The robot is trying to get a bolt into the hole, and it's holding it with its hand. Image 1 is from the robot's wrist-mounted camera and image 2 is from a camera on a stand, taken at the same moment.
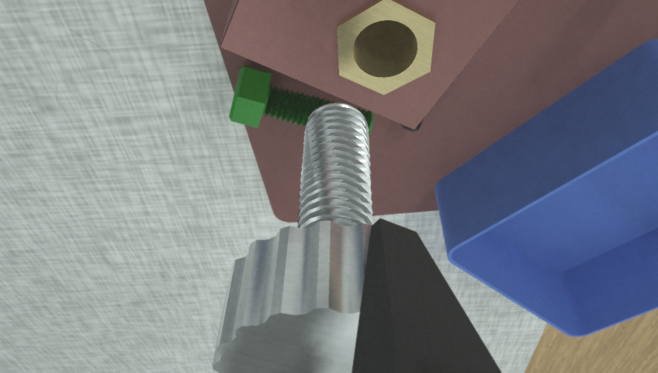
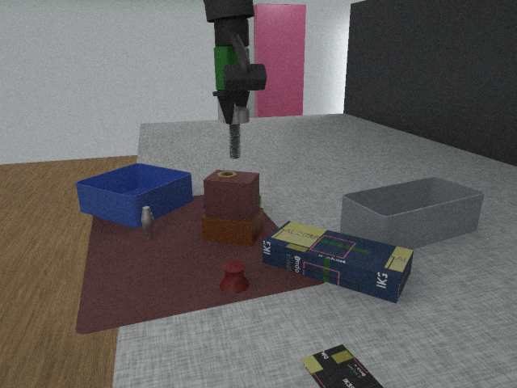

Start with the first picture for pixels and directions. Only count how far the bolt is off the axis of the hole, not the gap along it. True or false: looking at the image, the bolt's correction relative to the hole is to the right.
True
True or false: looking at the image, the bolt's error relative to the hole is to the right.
False
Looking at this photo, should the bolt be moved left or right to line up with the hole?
It should be moved right.
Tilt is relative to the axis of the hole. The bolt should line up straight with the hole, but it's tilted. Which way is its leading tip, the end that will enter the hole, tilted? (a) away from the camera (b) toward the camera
a
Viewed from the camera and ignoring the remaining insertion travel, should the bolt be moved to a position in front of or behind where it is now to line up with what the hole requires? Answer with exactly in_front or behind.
in_front
